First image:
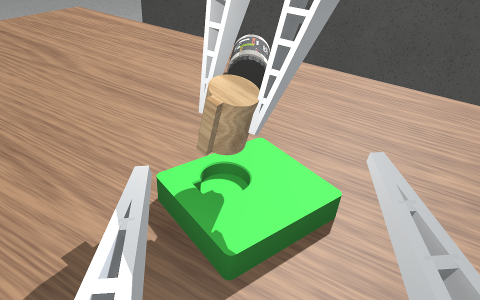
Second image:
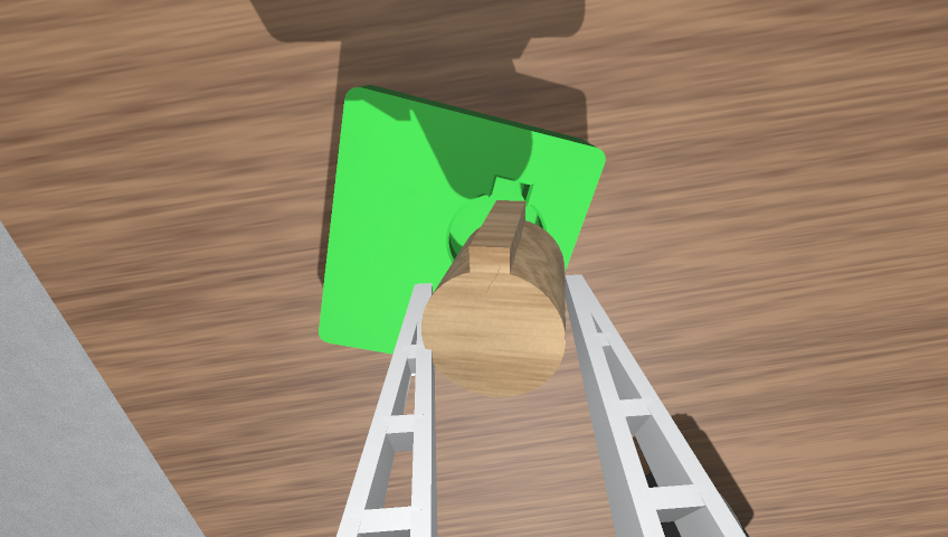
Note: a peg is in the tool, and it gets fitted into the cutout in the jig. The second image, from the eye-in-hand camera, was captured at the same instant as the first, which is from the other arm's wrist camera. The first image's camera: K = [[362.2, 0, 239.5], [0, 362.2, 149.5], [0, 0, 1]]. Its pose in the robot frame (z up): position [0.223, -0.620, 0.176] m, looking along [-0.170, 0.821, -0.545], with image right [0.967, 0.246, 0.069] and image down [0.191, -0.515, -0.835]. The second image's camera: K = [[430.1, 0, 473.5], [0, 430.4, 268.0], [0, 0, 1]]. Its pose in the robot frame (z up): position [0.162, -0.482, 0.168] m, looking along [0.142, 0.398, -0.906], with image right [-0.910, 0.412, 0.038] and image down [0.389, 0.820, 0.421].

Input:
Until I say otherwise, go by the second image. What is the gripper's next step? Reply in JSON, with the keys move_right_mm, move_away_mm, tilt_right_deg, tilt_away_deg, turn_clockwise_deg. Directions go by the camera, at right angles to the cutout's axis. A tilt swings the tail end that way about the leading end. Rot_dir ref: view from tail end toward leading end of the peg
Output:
{"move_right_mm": -2.2, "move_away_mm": 3.5, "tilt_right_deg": 12, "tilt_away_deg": 5, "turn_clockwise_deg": 16}
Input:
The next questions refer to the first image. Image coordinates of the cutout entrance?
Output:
[225, 176]
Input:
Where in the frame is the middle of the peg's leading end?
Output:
[222, 138]
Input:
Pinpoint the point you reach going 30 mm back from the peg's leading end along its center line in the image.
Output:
[232, 100]
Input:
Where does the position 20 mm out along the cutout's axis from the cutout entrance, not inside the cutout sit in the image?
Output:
[226, 153]
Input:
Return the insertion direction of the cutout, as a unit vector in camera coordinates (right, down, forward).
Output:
[-0.07, 0.84, 0.55]
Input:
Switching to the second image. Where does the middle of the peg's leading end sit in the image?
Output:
[511, 269]
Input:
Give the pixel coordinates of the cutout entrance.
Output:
[496, 241]
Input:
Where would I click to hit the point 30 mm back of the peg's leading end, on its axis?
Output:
[496, 319]
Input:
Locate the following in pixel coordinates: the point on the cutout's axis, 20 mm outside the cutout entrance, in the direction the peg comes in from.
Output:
[502, 263]
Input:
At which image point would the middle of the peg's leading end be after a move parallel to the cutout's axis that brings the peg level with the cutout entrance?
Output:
[500, 231]
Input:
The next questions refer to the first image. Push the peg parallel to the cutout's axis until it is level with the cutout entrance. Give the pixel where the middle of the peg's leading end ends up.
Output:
[220, 178]
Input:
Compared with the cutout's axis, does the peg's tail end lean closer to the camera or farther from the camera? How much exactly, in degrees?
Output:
closer, 10 degrees
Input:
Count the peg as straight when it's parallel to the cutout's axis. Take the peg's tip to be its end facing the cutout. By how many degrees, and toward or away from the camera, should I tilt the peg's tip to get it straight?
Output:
10 degrees, toward the camera.
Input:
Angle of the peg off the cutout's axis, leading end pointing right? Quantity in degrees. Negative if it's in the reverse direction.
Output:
-9
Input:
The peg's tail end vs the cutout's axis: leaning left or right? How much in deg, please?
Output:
right, 9 degrees
